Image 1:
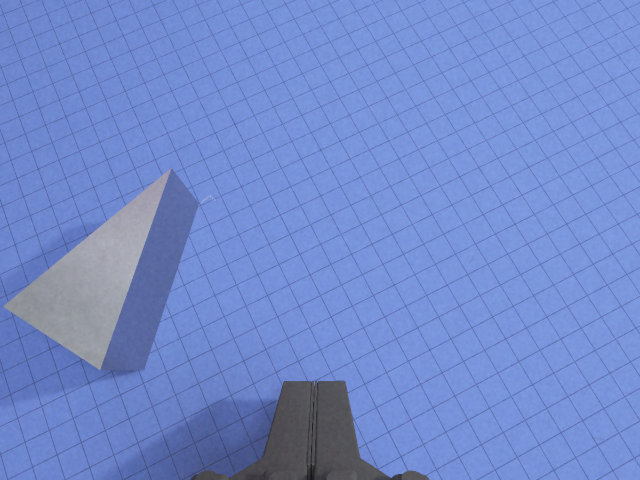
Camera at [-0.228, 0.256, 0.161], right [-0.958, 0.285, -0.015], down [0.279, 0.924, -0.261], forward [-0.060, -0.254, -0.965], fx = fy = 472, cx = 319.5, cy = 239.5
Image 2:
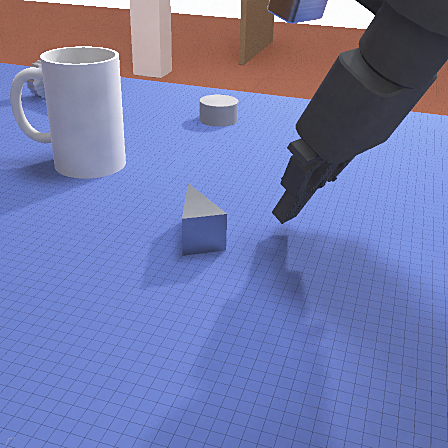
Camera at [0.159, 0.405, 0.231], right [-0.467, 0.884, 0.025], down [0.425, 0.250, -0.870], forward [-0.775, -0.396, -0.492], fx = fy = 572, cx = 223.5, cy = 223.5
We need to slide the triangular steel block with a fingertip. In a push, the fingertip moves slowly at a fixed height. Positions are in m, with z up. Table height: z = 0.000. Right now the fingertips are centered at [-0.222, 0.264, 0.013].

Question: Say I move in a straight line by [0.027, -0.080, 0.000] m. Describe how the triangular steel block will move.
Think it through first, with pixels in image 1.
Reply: The push goes from [314, 400] to [170, 184].
In image 1, it goes mostly up.
The center of mass is at [117, 286].
The push's line passes right of the center of mass.
Pushing up, right of the center of mass, turns it counterclockwise.
Answer: It slides, and turns counterclockwise by about 30° (seen from above).

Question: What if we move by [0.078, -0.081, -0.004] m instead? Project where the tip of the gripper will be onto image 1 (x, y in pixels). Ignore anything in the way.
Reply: [26, 226]
